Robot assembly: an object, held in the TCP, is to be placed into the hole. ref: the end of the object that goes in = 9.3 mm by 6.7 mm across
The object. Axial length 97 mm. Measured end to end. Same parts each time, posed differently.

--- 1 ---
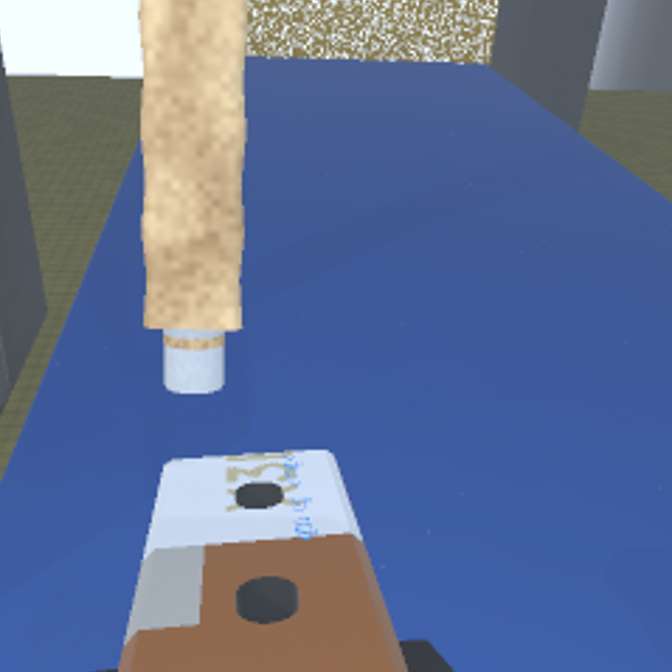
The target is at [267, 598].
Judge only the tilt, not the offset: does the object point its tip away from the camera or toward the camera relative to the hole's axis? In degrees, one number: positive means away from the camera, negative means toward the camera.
0

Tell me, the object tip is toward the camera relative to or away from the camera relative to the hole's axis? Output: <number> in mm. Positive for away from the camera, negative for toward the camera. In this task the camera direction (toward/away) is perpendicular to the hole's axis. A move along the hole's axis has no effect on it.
6.7

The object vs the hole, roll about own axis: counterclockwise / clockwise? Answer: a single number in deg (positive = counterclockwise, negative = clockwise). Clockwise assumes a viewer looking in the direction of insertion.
1

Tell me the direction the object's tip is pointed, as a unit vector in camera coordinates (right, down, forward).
[-0.05, 0.96, 0.26]

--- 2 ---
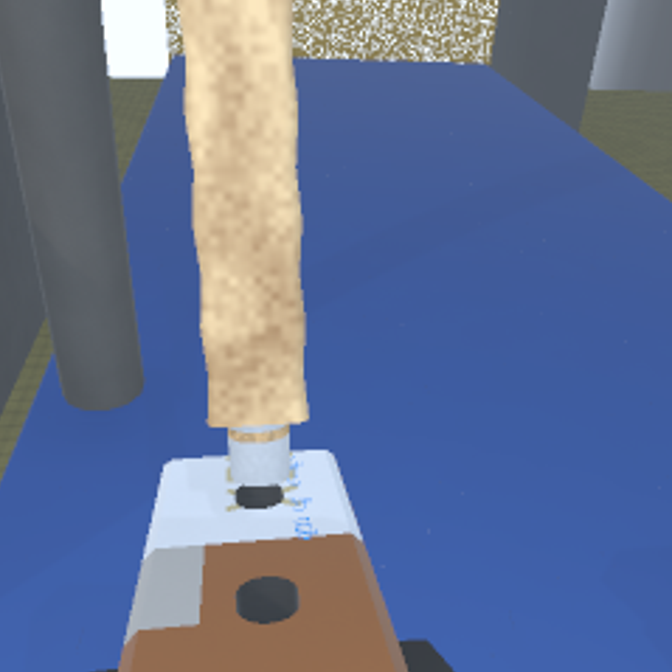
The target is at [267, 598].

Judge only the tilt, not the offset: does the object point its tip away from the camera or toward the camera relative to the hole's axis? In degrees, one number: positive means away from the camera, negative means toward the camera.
0

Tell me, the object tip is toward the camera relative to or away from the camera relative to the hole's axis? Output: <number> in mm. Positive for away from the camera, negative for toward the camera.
0.2

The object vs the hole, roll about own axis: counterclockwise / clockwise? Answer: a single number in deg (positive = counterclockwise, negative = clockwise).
0

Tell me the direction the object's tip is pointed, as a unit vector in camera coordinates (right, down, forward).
[0.02, 0.96, 0.28]

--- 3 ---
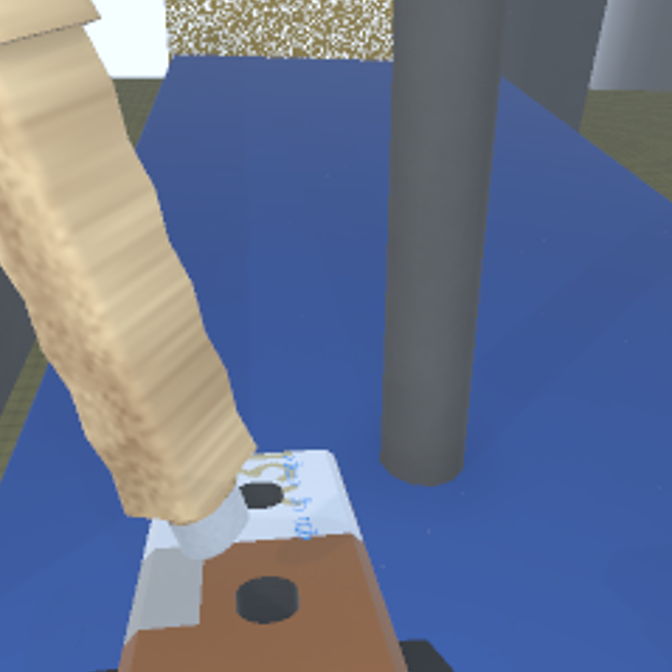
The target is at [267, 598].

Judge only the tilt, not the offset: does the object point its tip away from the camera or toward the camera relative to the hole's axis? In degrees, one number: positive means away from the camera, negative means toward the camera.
9

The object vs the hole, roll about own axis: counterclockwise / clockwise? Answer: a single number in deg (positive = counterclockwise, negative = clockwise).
-35

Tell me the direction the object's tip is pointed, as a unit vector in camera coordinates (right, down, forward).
[0.28, 0.86, 0.44]

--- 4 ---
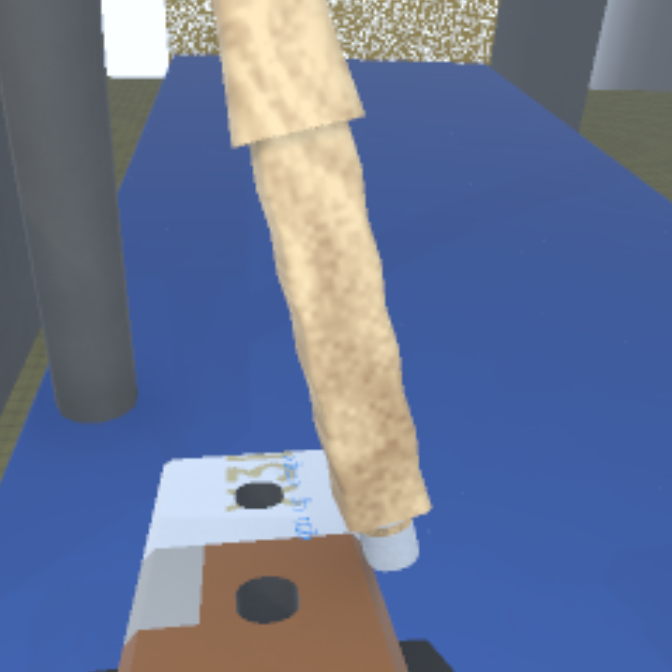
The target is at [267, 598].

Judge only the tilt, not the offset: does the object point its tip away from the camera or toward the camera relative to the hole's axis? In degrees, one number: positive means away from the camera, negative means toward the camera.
1

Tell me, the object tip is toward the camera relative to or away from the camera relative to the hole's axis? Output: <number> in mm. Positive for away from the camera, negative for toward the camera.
8.7

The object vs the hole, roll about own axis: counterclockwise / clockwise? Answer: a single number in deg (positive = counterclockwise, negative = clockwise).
3

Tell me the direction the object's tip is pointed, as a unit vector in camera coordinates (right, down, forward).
[0.22, 0.93, 0.30]

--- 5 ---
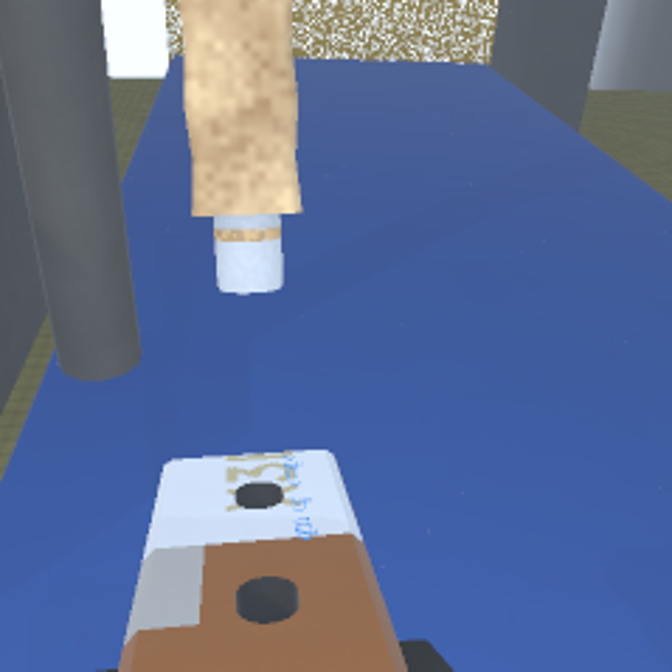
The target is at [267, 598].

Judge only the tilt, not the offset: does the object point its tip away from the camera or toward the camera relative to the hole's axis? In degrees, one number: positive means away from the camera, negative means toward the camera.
0

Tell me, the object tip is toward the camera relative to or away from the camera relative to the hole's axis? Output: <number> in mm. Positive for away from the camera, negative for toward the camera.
0.0

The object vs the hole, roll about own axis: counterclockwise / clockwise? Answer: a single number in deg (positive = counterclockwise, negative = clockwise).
0

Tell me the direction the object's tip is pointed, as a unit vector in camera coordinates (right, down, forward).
[0.02, 0.96, 0.28]

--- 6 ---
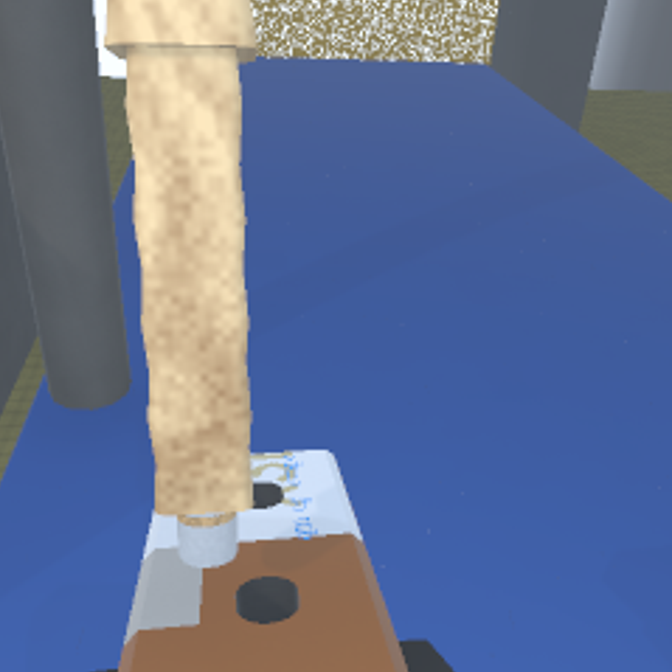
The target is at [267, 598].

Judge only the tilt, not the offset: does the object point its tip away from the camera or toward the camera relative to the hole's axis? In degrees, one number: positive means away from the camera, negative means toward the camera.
1

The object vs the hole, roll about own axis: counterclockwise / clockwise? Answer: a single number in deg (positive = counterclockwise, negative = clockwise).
0

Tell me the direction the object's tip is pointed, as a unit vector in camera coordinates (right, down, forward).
[0.00, 0.96, 0.29]

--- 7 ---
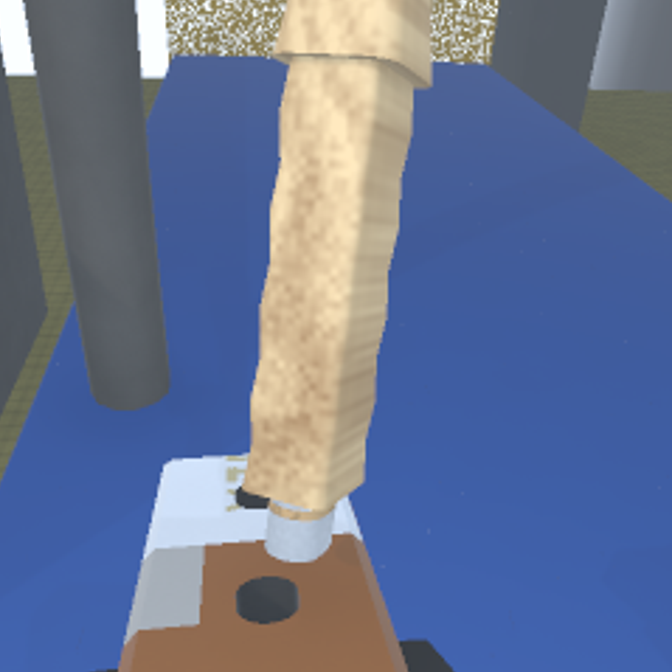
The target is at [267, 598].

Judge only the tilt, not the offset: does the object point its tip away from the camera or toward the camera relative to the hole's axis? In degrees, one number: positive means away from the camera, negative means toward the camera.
-3

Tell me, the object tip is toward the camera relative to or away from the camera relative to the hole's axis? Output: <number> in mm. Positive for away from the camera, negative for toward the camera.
0.9

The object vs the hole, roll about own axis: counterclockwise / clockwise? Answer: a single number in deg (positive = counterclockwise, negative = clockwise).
-31

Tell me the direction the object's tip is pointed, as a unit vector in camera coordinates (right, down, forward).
[-0.12, 0.97, 0.21]

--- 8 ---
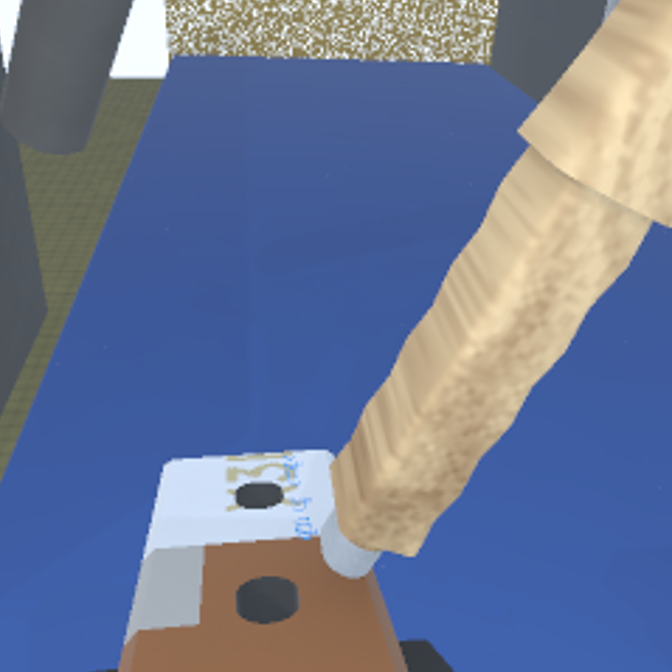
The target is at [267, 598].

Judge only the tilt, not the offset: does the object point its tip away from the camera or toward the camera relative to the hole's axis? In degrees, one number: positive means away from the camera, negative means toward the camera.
16

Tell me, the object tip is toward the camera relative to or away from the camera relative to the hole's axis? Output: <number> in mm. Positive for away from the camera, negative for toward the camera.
6.8

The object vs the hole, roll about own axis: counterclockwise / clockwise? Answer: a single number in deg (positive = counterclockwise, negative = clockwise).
3

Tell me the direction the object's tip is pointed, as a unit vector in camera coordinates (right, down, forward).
[-0.44, 0.77, 0.46]
